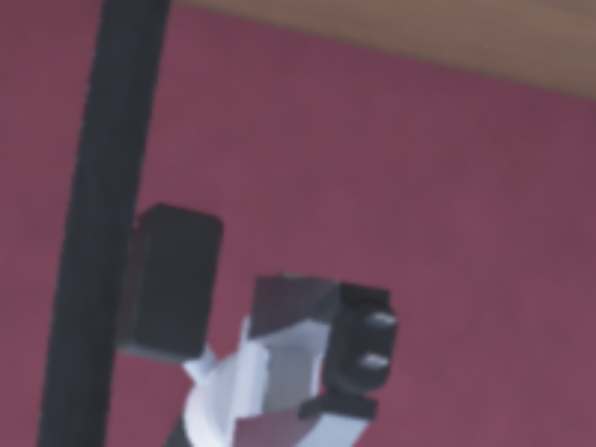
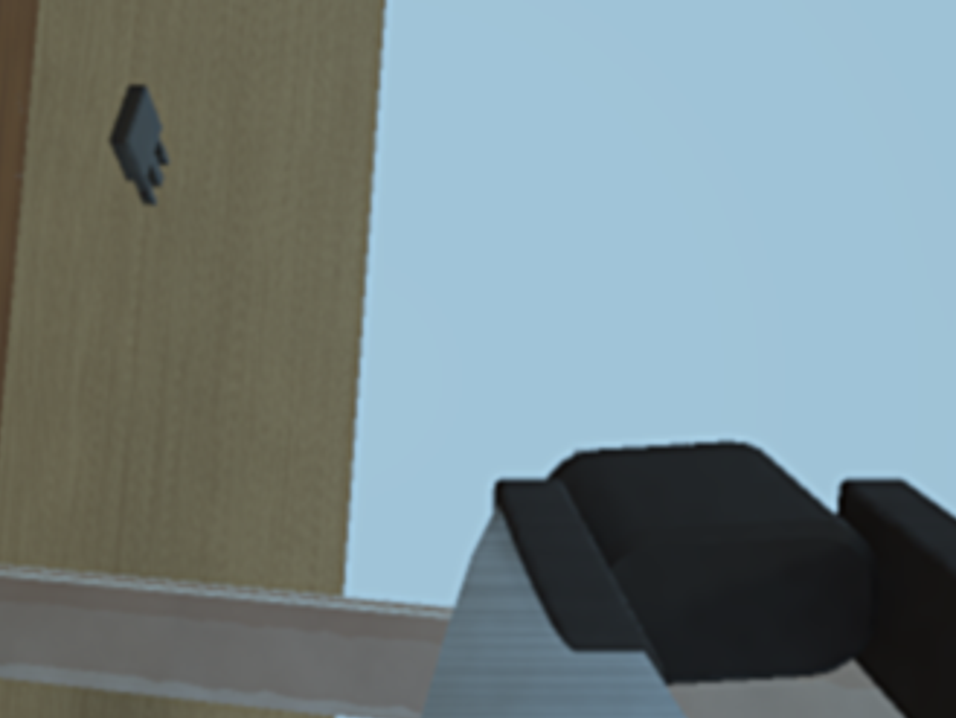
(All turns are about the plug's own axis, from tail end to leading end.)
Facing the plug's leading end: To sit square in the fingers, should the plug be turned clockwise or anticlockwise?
Anticlockwise

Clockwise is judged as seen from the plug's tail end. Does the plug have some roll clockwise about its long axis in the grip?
No

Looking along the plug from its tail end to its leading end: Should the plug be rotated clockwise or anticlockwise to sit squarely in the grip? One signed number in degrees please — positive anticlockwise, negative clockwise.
-3.6
